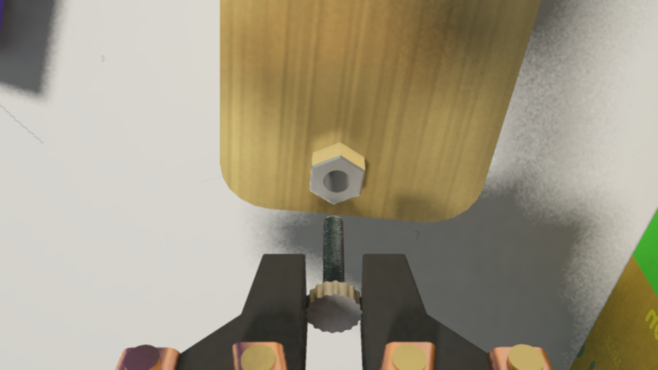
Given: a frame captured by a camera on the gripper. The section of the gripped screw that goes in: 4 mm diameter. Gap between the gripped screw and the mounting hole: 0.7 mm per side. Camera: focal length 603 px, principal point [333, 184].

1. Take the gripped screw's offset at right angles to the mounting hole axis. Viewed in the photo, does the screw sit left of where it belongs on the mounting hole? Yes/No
Yes
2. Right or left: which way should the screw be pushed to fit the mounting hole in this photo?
It should be pushed to the right.
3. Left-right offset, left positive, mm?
1 mm
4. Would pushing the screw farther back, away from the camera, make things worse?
Yes
